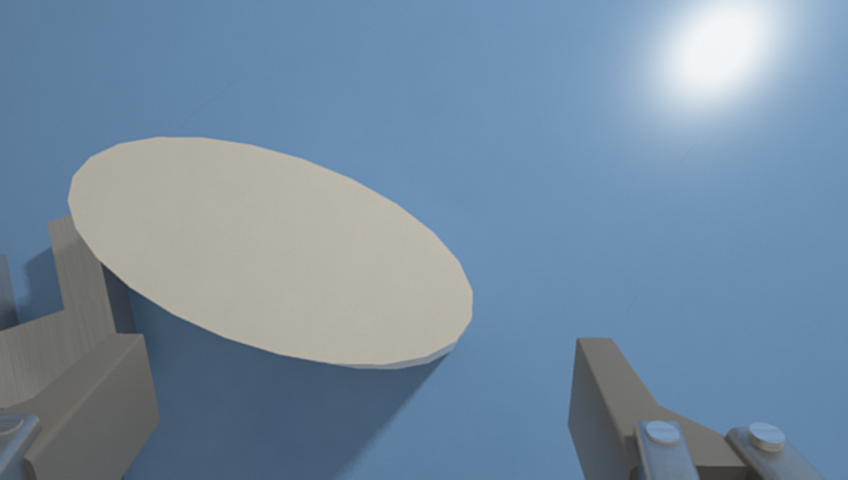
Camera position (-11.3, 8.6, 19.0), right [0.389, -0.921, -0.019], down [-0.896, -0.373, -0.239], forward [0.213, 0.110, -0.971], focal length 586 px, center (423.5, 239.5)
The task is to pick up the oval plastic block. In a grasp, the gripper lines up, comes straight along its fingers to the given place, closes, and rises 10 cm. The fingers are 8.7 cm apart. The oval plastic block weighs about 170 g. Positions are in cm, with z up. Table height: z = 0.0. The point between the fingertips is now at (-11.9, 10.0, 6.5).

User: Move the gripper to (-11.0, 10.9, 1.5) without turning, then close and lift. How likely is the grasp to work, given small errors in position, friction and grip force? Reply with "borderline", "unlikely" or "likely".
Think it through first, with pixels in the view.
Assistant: Open fingertips: (219, 340) and (514, 343)
Their height above the table: 1.5 cm
Way in: a finger hits the oval plastic block at (204, 322).
Answer: unlikely

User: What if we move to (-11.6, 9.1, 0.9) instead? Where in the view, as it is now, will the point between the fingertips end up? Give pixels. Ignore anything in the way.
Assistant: (414, 385)

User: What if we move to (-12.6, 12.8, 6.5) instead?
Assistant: (224, 359)

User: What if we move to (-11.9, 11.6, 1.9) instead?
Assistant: (329, 359)

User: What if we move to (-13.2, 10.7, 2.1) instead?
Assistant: (338, 419)

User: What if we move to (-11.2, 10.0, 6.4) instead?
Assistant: (375, 349)

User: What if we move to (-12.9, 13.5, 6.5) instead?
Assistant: (188, 360)
